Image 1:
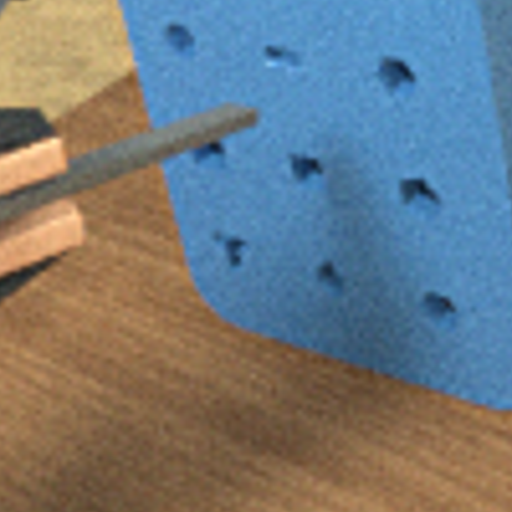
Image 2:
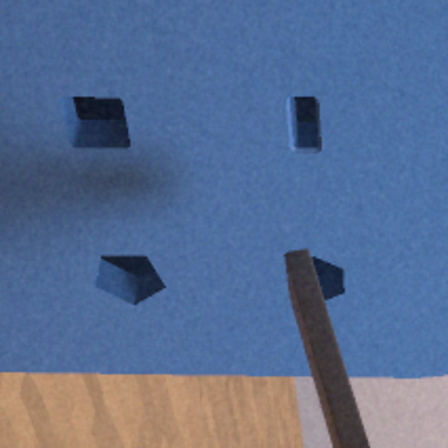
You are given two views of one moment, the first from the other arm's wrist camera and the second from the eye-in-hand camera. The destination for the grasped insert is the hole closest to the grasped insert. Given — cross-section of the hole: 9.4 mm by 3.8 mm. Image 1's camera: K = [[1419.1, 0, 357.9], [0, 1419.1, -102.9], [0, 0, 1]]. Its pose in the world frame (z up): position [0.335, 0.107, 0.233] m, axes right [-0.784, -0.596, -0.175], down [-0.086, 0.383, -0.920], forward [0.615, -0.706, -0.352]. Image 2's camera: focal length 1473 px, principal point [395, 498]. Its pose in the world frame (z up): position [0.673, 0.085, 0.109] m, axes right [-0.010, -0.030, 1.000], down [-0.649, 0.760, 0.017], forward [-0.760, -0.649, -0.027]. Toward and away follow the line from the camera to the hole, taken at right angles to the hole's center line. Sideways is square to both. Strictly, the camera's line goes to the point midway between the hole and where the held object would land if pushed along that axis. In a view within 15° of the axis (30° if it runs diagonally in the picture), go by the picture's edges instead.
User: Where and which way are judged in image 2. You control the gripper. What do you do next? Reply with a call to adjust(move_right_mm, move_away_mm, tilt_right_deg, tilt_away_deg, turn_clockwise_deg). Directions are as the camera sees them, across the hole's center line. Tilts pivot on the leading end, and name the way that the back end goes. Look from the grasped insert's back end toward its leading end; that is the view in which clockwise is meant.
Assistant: adjust(-1.5, -7.4, -15, 4, 1)
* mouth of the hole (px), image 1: [282, 58]
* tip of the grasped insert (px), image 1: [243, 113]
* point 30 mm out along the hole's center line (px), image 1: [198, 124]
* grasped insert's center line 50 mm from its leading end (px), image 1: [60, 180]
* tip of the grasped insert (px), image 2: [299, 275]
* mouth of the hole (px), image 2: [304, 125]
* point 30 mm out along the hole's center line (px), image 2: [289, 267]
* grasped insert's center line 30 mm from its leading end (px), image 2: [345, 427]
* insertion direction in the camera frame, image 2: [0.03, -0.79, 0.61]
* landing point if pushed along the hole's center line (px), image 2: [310, 165]
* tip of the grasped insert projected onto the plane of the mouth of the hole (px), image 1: [308, 60]
